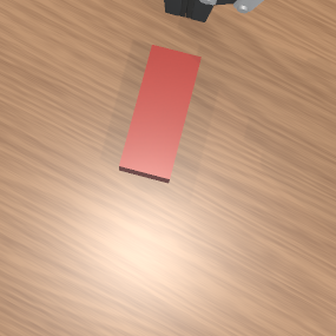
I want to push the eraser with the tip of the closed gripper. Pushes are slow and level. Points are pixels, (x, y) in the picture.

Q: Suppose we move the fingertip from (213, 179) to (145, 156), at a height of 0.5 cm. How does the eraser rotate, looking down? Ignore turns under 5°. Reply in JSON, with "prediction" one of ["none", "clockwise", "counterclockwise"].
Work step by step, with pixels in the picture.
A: In the picture, it goes mostly left.
The center of mass is at (160, 113).
The push's line passes below the center of mass.
Pushing left, below the center of mass, turns it clockwise.
Answer: {"prediction": "clockwise"}
